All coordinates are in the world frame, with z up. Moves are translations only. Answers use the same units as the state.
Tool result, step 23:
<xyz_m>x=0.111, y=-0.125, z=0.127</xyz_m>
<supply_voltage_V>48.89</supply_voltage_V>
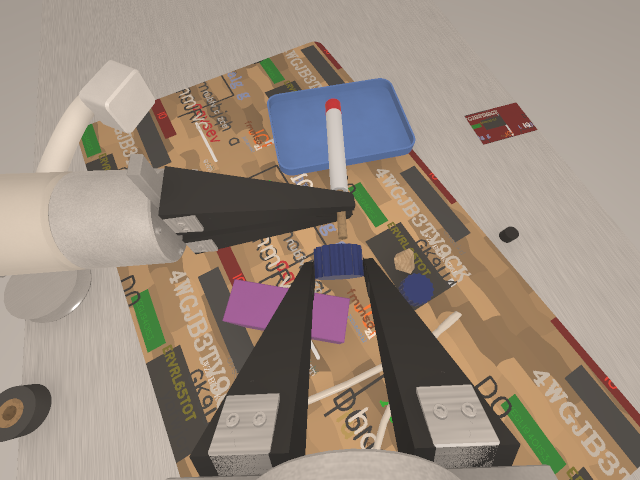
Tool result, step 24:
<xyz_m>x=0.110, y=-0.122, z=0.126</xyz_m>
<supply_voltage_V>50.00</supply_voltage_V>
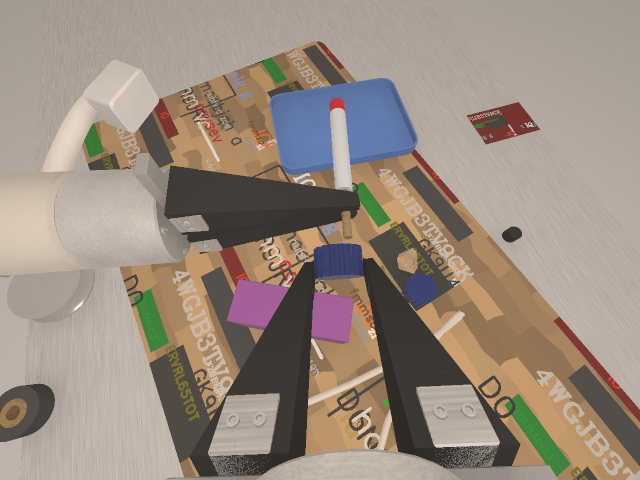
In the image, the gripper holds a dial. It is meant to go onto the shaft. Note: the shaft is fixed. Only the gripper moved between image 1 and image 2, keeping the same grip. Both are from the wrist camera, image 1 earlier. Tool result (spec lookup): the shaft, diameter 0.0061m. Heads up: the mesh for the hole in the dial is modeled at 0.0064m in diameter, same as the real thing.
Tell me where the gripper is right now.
x=0.110, y=-0.122, z=0.126
